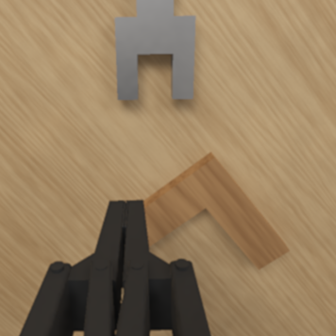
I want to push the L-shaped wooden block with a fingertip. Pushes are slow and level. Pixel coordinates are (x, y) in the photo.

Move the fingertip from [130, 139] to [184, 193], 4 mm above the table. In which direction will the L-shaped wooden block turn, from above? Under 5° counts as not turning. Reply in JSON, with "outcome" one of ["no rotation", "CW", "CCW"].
{"outcome": "no rotation"}
